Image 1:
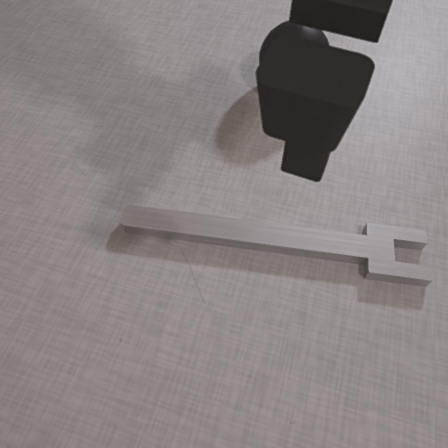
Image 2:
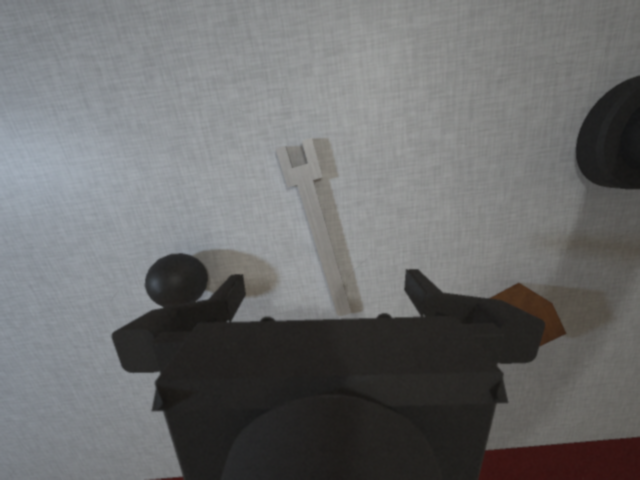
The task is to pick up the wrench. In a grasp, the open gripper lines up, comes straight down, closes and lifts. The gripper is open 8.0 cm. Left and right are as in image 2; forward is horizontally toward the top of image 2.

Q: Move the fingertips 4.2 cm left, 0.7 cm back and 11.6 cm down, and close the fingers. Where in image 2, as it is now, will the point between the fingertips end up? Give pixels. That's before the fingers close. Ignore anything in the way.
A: (278, 232)

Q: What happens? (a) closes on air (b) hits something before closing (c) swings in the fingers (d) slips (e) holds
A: b
